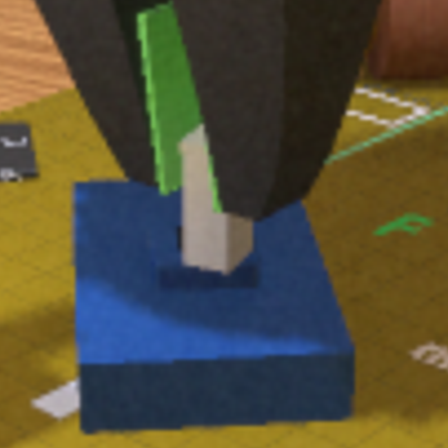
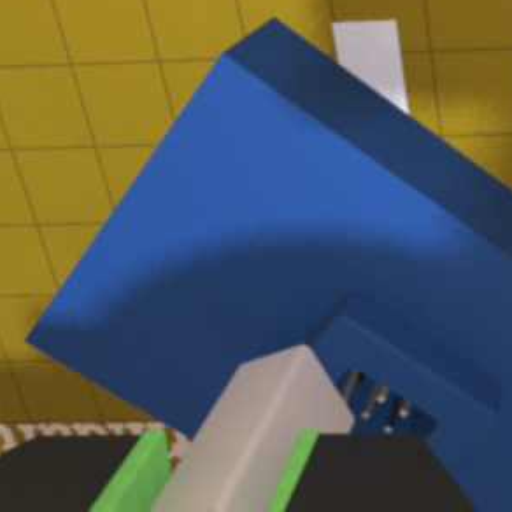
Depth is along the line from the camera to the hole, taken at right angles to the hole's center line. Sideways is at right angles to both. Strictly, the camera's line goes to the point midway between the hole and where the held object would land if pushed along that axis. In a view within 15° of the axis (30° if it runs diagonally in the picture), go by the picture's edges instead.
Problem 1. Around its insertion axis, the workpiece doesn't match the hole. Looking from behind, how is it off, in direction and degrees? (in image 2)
Clockwise by 29°

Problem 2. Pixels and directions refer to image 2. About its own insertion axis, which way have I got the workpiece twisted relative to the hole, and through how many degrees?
Clockwise, through 29 degrees.

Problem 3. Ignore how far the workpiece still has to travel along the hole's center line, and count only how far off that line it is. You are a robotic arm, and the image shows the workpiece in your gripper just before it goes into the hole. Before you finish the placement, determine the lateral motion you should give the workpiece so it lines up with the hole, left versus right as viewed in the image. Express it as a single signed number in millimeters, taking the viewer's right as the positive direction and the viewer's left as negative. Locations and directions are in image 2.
+8.4 mm

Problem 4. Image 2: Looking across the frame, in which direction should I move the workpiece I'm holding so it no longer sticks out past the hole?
To the right.

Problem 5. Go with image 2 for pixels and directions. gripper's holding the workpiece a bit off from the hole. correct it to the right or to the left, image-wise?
to the right

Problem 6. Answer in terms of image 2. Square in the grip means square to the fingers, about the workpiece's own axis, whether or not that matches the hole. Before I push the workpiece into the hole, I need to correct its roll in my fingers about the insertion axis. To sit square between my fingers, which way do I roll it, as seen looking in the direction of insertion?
Clockwise

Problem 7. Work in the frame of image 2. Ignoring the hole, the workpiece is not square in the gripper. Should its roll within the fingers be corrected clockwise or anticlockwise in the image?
Clockwise
